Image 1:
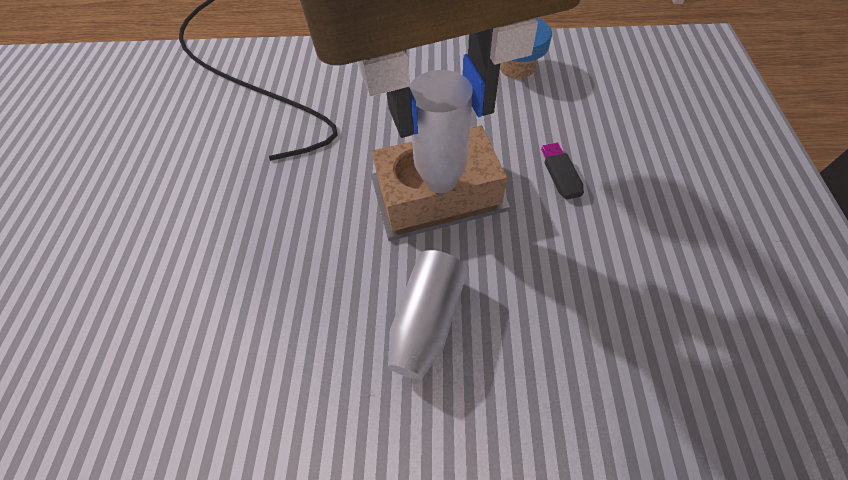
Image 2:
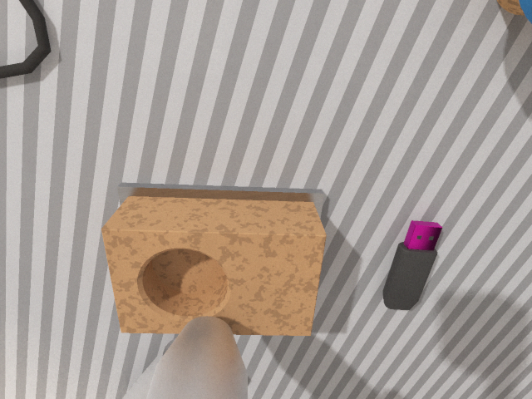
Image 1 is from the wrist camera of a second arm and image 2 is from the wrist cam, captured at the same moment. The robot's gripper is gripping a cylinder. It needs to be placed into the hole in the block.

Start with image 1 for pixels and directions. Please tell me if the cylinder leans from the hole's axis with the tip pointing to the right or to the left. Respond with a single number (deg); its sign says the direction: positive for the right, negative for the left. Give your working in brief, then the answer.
Tip at [441, 181]
50 mm back along its center line: [440, 114]
If it were straight, that would be at [440, 116]
The difference has a component of 0.3 px to the right
At about 2.05 px/mm, that's 0.3 / 2.05 = 0.1 mm
Its back end leans asin(0.1 / 50) = 0° that way
Answer: 0
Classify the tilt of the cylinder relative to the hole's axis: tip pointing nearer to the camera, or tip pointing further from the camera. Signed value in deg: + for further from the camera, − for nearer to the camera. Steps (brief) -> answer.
If it were straight, the cylinder would be seen about 39° from end-on
It's seen about 40° from end-on
Its back end leans 40 - 39 = 1° further from the camera, so its tip points nearer to the camera
Answer: -1
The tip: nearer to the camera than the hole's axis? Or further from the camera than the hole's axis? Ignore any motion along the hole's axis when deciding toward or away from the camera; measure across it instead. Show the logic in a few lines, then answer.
Image 1: tip at [441, 181], hole at [419, 167]
Image 2: tip at [207, 334], hole at [184, 287]
Let g be the gap along the axis, d the offset away from image 1's camera, and s the offset to the right in image 1
s ≈ 12.4 mm
In image 1 it looks -8.8 mm out along the axis: 0.65 g + 0.76 d - 0.03 s = -8.8
In image 2 it looks 14.7 mm out along the axis: 0.66 g - 0.75 d - 0.02 s = 14.7
Solving: g = 5.1 mm, d = -15.4 mm
Answer: nearer
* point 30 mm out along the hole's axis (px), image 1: [417, 131]
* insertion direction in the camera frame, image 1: [0.04, 0.51, 0.86]
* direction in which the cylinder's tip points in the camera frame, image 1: [0.04, 0.53, 0.85]
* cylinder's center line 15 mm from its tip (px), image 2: [202, 370]
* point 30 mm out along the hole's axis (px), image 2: [164, 358]
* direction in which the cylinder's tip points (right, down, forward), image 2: [-0.03, -0.42, 0.91]
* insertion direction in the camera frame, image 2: [-0.02, -0.44, 0.90]
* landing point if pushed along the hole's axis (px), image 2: [209, 324]
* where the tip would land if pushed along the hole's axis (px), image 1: [441, 186]
